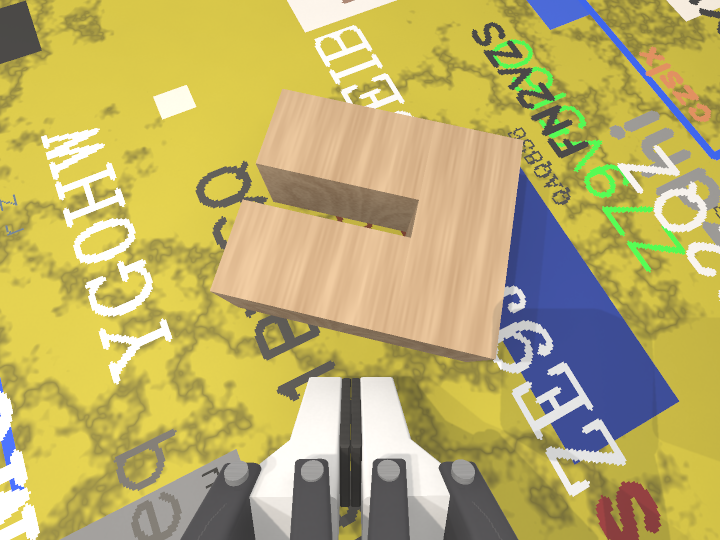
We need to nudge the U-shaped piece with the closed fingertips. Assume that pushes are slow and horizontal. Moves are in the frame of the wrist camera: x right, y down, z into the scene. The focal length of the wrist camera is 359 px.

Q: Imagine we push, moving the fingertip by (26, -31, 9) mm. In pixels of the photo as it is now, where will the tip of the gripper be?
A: (430, 299)

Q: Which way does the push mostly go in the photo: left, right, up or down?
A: up

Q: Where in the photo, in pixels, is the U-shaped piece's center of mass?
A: (380, 228)

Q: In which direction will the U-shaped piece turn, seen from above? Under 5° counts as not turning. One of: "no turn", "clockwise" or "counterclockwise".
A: counterclockwise

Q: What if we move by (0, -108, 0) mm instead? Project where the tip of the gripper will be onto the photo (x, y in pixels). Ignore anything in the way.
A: (350, 42)

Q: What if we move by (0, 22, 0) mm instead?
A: (350, 478)
